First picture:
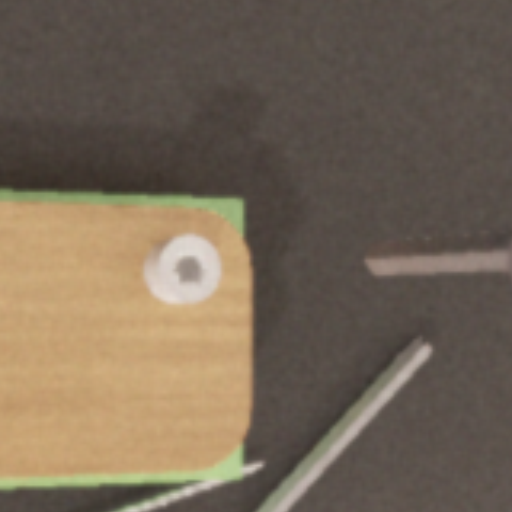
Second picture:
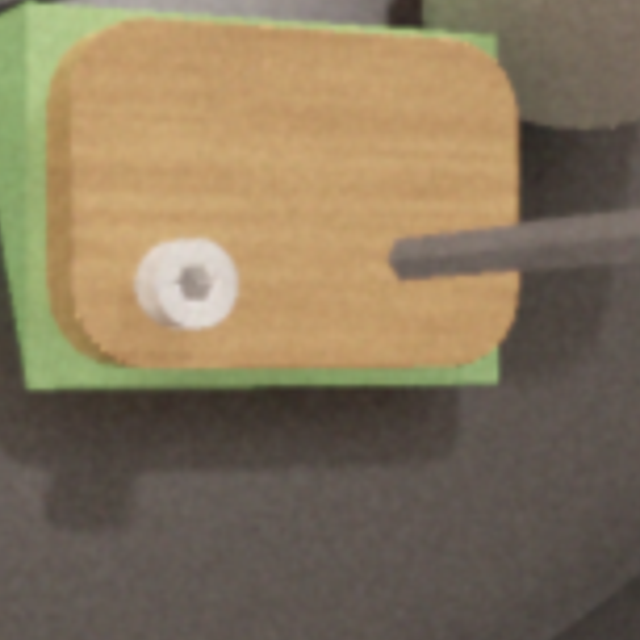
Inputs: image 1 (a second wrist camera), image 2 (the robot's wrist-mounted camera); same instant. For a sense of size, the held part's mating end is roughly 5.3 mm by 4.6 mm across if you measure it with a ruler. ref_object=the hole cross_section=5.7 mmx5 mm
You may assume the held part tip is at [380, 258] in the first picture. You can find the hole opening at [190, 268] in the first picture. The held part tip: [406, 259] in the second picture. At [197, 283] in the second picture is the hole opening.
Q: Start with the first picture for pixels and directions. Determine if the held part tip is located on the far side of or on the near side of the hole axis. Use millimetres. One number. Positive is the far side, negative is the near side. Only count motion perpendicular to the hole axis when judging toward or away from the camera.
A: 3
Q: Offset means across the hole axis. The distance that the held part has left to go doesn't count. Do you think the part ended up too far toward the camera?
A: No
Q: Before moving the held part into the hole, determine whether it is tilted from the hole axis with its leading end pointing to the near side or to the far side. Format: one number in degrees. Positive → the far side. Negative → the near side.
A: 2
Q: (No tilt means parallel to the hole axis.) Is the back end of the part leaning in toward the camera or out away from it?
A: toward
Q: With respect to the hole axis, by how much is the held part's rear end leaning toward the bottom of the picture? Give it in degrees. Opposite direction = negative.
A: 0
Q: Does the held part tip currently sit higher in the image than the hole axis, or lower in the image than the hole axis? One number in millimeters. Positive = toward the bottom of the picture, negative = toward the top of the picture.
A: 1
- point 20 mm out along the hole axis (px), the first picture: [235, 264]
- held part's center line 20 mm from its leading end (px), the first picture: [452, 253]
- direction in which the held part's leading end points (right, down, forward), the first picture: [-0.33, -0.02, 0.94]
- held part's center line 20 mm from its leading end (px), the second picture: [514, 247]
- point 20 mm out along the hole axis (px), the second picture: [260, 278]
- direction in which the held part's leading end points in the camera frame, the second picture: [-0.43, 0.02, 0.90]
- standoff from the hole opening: 63 mm
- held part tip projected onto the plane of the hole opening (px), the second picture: [175, 279]
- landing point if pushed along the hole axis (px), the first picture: [207, 272]
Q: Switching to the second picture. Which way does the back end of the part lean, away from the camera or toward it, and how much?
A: Away from the camera, 2 degrees.
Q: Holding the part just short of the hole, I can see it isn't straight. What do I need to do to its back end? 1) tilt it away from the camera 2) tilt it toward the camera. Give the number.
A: 2
